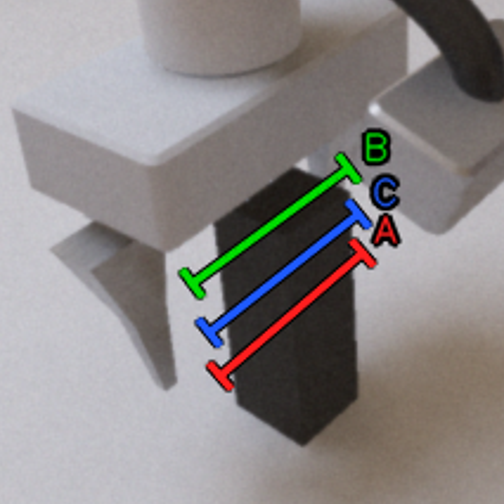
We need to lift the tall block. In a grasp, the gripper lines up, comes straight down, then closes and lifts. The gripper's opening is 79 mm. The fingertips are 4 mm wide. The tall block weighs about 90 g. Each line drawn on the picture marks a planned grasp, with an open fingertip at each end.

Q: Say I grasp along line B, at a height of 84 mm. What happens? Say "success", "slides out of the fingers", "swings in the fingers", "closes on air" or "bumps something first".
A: success
